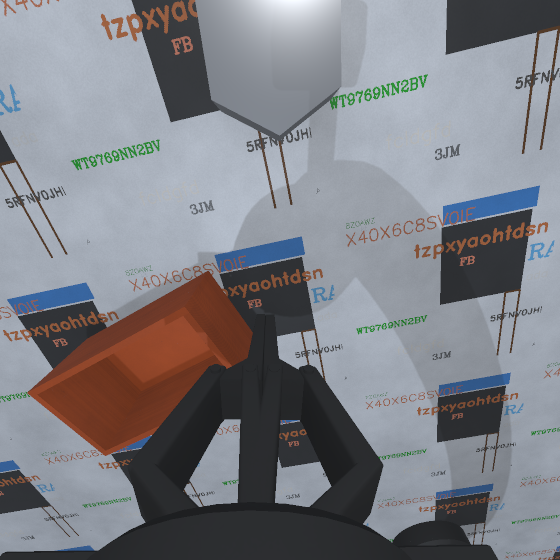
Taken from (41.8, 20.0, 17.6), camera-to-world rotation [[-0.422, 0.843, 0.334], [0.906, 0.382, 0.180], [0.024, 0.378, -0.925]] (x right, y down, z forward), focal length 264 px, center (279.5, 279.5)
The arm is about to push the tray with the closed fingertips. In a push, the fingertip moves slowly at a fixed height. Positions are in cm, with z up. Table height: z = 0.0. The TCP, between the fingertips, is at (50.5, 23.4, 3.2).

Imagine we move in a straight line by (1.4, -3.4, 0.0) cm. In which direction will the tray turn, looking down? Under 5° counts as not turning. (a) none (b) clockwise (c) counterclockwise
c

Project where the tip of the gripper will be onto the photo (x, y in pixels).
(206, 329)

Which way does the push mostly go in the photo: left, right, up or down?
left

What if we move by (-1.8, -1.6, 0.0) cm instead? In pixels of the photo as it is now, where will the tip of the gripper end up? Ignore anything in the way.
(253, 297)

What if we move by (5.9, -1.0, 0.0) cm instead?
(218, 390)

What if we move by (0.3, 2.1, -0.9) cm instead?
(291, 337)

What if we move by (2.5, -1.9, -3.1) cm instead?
(230, 324)

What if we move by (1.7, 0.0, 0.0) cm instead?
(255, 350)

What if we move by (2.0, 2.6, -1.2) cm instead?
(288, 355)
